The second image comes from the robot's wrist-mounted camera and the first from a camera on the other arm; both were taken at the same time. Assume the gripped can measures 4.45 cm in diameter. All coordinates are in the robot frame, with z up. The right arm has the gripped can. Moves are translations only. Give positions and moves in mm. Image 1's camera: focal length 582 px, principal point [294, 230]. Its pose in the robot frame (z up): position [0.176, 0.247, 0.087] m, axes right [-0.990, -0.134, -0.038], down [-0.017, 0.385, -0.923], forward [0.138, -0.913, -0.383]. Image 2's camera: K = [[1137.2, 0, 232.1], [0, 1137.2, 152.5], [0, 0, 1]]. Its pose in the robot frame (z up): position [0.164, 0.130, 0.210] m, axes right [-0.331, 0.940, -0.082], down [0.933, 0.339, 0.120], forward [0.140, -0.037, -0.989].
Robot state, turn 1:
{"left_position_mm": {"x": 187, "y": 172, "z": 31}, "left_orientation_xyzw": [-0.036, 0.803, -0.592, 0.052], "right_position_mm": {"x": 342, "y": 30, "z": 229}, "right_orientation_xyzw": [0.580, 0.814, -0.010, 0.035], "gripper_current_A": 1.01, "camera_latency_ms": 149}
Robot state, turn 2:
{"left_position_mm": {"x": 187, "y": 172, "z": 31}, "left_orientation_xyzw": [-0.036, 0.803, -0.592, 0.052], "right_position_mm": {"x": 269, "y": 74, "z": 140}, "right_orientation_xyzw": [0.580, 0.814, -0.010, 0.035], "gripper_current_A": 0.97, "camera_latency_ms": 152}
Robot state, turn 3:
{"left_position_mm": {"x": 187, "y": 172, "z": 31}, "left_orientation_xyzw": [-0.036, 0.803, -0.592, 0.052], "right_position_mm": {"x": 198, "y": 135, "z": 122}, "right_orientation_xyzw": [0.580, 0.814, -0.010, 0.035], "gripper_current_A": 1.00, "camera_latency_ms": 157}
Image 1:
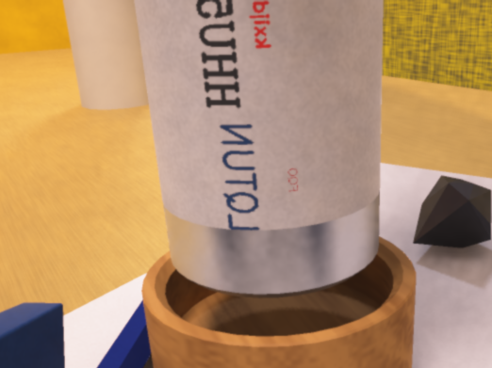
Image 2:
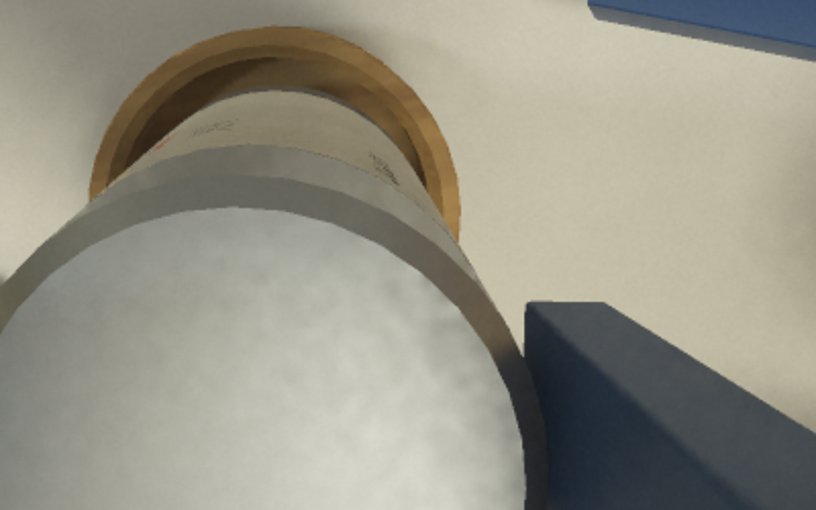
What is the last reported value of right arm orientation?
[0.580, 0.814, -0.010, 0.035]
